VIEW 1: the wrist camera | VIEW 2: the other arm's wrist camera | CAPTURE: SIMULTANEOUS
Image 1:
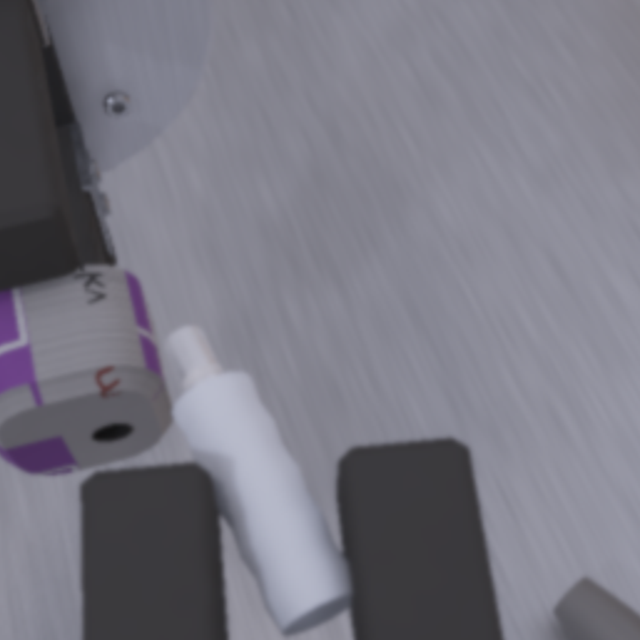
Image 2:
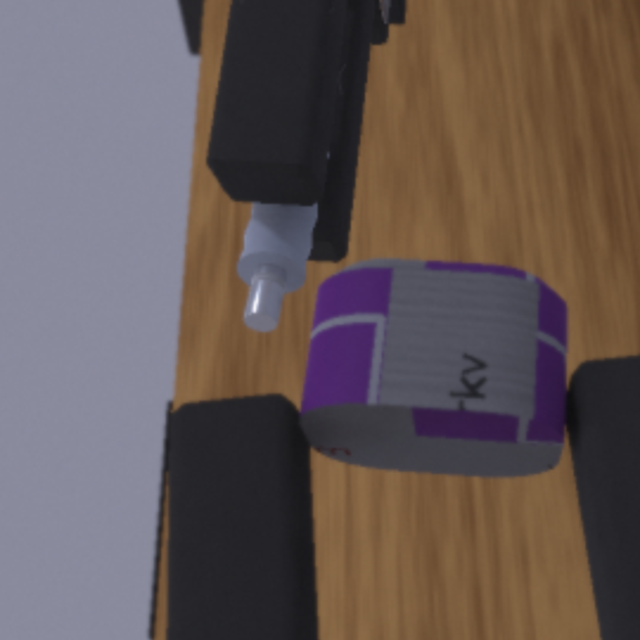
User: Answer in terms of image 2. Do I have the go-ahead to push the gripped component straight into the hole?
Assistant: Not yet. Swing the gripped component's rear end 11° toward the camera, pivoting on its tip. Move the gripped component 22.8 mm right and 15.0 mm toward the camera. Then push it straight in.
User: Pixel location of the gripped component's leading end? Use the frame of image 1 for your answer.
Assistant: (182, 337)
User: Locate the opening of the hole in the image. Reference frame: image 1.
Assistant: (112, 432)
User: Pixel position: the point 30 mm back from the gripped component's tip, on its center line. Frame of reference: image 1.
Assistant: (311, 594)
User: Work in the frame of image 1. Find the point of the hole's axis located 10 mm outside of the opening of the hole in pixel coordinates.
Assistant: (127, 506)
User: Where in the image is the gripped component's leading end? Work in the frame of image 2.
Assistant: (260, 322)
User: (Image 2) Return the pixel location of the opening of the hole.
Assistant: (457, 314)
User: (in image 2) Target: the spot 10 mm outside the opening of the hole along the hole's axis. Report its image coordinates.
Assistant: (464, 235)
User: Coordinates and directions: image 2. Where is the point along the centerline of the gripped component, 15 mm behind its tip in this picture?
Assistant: (280, 229)
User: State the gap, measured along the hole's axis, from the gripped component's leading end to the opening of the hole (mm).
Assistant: 2.3 mm
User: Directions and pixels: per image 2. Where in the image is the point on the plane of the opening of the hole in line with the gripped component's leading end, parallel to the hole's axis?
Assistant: (257, 339)
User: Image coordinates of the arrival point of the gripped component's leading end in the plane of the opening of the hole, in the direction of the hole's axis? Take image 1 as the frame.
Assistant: (177, 318)
